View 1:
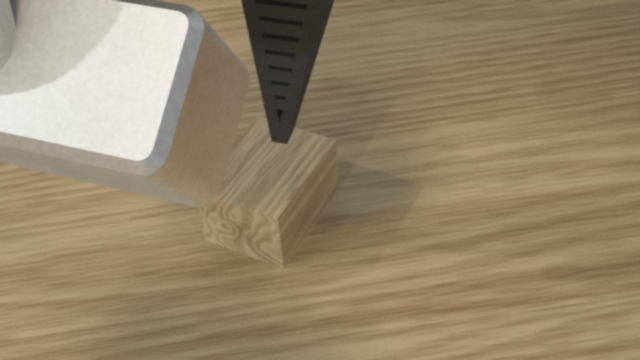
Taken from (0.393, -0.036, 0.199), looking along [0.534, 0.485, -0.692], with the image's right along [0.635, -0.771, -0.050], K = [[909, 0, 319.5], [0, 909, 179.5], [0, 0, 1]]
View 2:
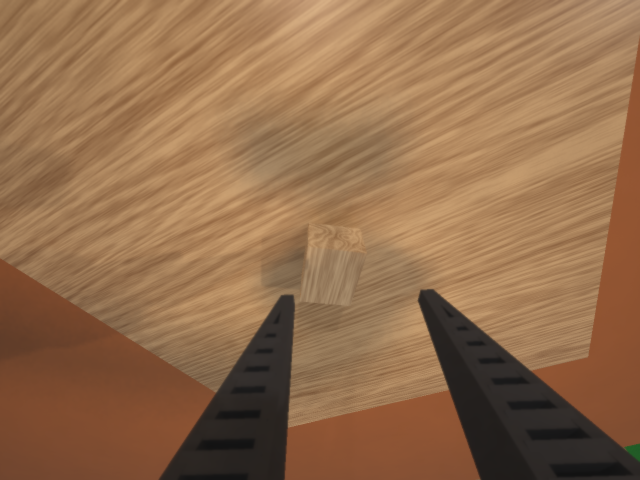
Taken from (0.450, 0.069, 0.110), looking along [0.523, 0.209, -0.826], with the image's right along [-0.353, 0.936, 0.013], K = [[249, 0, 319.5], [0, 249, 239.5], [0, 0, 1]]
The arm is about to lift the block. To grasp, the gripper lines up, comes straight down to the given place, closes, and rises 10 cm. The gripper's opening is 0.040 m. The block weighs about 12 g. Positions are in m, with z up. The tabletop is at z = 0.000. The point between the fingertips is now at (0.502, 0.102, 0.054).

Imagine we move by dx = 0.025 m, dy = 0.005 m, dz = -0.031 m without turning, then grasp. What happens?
The fingers miss it, and close on air.

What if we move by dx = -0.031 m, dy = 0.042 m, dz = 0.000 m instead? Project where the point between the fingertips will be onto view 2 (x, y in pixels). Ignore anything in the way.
(532, 262)

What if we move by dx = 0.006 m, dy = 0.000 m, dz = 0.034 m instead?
(366, 429)

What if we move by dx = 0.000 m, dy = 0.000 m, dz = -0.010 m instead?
(352, 275)

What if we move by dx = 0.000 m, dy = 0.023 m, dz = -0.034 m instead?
(392, 252)
